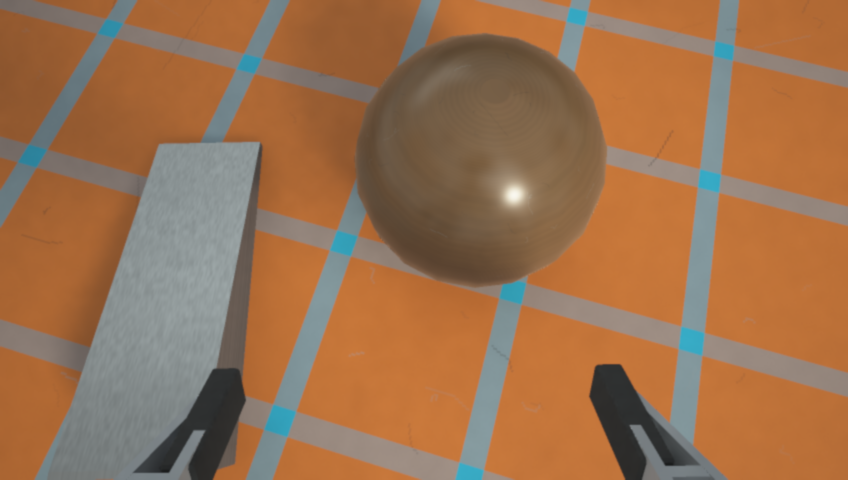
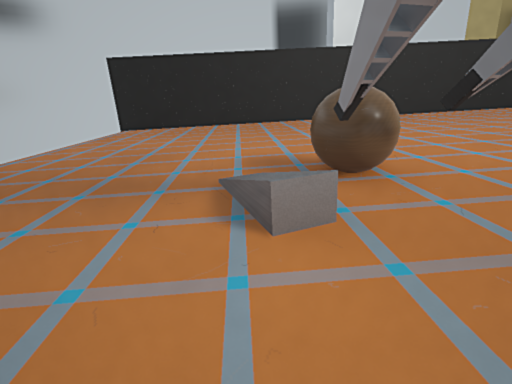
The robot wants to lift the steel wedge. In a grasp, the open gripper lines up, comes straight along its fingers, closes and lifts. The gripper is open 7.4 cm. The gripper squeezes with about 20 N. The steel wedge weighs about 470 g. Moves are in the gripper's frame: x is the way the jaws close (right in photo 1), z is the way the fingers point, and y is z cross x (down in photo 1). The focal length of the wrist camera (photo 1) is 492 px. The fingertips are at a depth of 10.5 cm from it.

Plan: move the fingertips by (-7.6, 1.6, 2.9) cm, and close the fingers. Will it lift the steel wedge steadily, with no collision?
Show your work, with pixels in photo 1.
Open fingertips: (9, 357) and (278, 354)
Their height above the table: 2.1 cm
Way in: clear.
The fingers overlap it by 0.5 cm from their tips.
Width at the pads: 3.6 cm
Once gripped, the pads press on it head-on.
Weight: about 470 g
Center of mass: (176, 329)
The pads can hold that.
Answer: Yes

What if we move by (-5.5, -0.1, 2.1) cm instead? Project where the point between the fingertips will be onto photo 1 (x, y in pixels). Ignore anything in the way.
(197, 322)

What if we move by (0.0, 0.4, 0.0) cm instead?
(419, 396)

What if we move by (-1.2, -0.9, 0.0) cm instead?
(357, 349)
